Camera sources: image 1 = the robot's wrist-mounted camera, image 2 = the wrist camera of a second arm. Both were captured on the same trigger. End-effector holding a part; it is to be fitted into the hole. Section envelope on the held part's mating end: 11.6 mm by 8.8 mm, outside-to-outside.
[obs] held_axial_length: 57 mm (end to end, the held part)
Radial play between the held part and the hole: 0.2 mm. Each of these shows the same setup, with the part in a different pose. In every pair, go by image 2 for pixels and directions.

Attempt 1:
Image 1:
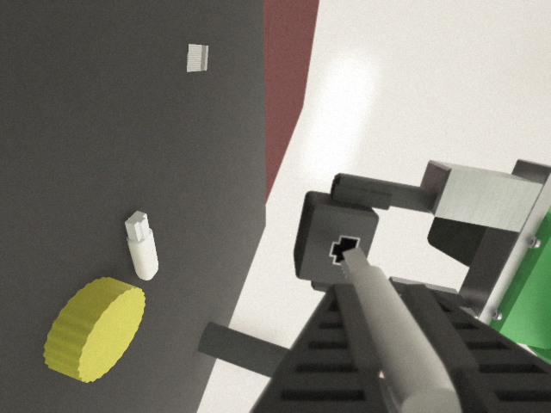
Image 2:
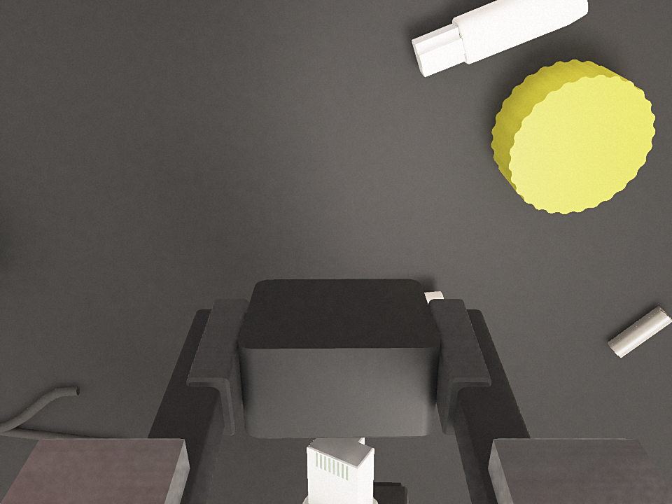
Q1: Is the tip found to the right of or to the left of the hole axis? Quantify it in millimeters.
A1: Right, 0.1 mm
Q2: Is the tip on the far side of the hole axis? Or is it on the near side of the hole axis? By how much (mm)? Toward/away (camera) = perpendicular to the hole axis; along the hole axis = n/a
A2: Near side, 1.8 mm
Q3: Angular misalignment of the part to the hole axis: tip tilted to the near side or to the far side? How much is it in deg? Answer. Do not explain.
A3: 0°
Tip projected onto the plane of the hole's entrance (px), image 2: [340, 414]
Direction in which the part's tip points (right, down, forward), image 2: [0.00, -0.93, -0.36]

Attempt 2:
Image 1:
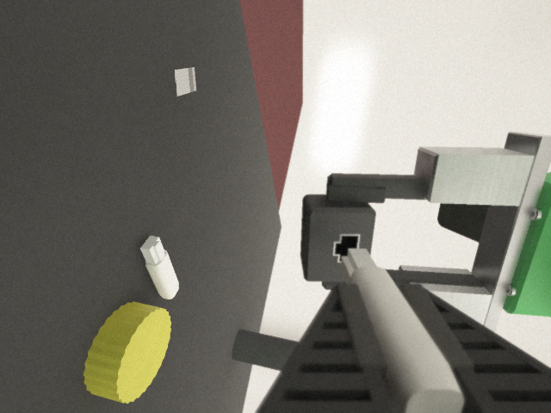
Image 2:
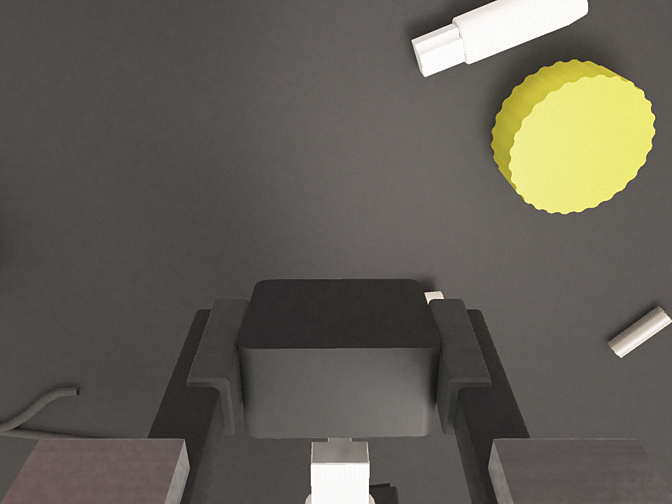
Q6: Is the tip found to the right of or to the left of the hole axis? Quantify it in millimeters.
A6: 0.0 mm
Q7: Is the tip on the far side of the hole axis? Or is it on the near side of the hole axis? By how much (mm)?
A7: 0.0 mm
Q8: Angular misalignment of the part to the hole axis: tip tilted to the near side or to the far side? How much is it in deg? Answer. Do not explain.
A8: 0°
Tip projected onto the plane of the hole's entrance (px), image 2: [339, 408]
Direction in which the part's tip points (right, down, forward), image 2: [0.00, -0.93, -0.36]

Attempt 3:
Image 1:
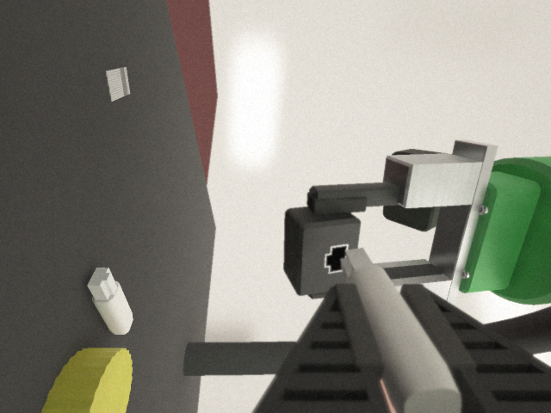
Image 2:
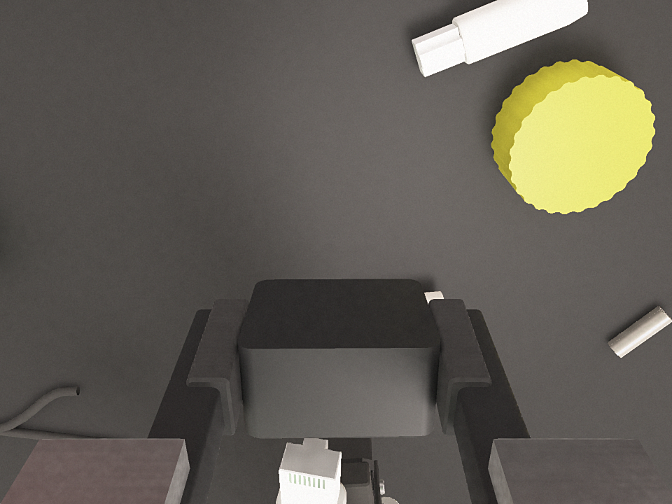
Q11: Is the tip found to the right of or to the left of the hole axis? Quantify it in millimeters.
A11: Left, 6.0 mm
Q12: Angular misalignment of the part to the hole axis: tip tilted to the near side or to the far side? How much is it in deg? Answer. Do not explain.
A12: Near side, 16°
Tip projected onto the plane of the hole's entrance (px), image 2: [309, 409]
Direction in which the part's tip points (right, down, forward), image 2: [0.02, -0.79, -0.61]

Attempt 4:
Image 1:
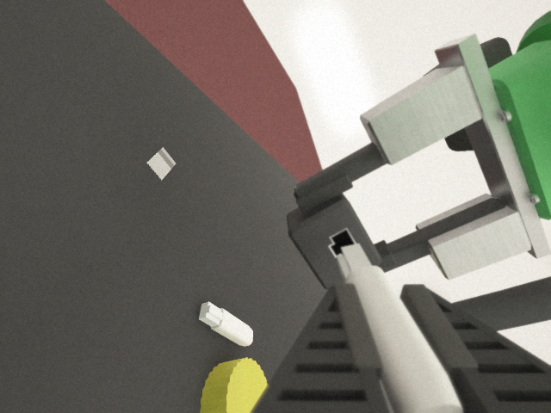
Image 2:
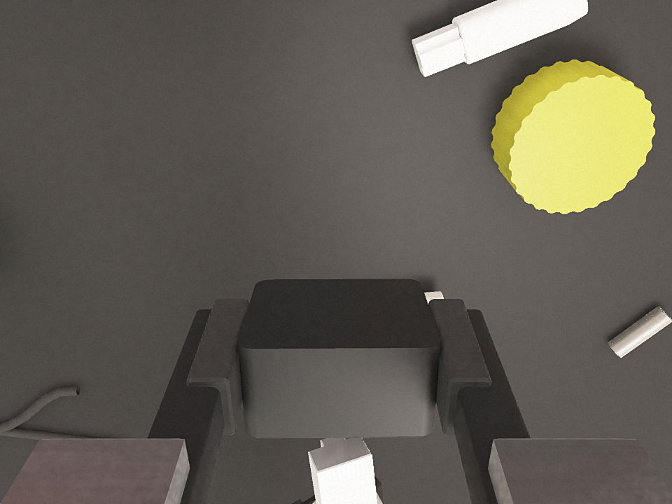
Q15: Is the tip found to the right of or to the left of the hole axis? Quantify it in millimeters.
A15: Left, 0.1 mm
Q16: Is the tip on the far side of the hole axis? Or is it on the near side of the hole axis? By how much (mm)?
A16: 0.0 mm
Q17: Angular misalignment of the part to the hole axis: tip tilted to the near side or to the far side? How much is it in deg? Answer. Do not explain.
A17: Near side, 1°
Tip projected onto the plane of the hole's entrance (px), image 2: [339, 408]
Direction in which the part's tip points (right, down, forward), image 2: [-0.10, -0.92, -0.37]
